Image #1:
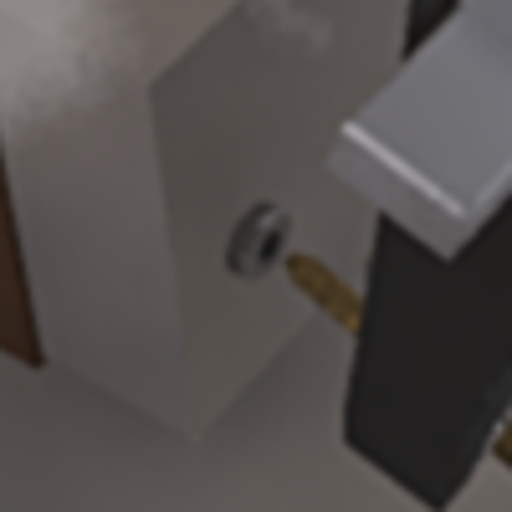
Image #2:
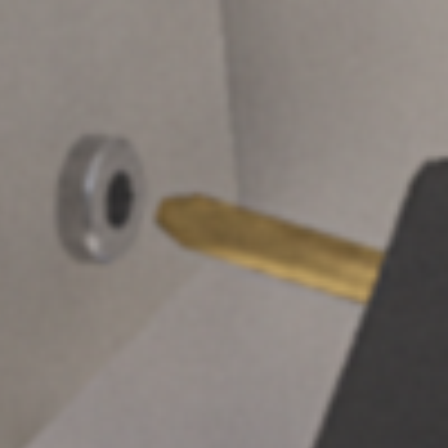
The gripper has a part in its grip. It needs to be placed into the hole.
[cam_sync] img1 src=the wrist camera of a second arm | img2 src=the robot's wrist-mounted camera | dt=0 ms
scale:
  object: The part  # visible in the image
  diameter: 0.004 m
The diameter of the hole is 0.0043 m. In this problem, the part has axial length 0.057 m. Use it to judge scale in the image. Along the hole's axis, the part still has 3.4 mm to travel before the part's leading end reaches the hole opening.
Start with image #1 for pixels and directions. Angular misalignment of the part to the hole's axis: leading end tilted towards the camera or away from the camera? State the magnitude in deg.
away, 7 degrees

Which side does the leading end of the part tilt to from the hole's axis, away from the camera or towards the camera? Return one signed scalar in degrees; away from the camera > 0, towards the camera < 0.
7

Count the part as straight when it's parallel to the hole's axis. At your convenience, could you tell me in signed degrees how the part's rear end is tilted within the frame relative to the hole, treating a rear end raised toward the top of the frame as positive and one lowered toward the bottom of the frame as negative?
-11°

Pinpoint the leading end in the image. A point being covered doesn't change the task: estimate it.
[291, 259]

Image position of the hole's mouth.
[269, 247]

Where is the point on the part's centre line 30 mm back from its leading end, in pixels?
[473, 415]

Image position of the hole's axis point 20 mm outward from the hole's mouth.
[414, 323]

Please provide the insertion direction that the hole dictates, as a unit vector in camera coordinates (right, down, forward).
[-0.85, -0.43, 0.30]

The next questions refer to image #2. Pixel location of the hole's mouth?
[119, 200]

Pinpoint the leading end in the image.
[161, 211]

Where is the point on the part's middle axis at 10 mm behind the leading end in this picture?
[292, 252]

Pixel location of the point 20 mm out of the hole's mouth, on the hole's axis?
[385, 226]

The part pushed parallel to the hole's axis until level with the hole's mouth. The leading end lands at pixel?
[117, 206]

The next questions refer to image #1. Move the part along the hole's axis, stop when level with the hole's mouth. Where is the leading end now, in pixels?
[267, 246]
